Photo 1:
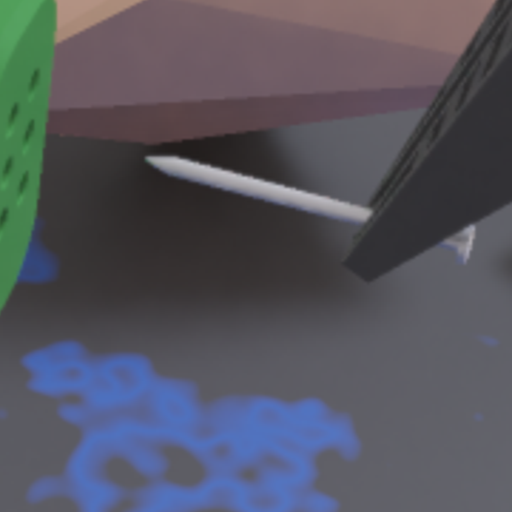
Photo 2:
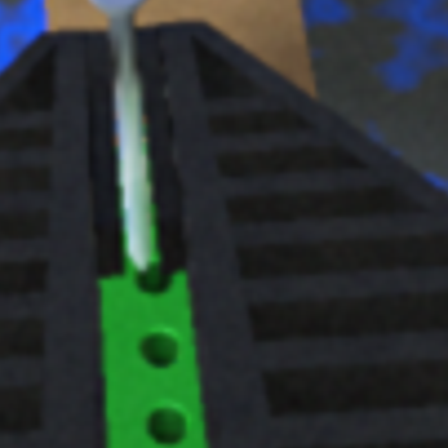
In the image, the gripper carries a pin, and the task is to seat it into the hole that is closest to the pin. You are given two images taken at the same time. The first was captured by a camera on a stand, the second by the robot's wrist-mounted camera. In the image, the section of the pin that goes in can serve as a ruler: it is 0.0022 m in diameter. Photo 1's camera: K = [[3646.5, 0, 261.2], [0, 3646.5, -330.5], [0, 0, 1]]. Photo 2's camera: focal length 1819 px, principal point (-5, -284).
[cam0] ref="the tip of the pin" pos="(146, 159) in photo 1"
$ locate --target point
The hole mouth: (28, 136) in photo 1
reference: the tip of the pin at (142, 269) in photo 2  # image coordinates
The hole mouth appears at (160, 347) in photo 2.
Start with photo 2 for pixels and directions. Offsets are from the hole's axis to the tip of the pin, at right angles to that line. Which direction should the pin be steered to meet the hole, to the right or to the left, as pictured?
It should be steered to the right.

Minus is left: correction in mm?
1.2 mm

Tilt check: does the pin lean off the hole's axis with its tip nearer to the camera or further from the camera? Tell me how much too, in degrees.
0 deg

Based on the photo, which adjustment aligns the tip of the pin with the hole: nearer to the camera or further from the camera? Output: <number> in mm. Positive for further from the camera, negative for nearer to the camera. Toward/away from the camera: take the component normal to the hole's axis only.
0.5

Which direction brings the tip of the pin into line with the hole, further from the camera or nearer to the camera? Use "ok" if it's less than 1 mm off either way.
ok
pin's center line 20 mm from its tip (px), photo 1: (300, 200)
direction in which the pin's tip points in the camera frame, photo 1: [-0.96, -0.23, 0.18]
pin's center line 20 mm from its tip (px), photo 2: (131, 143)
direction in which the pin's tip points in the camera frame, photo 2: [0.10, 0.75, 0.66]
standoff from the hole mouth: 15.0 mm
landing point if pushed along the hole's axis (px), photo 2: (149, 352)
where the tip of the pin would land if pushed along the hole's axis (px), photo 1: (31, 128)
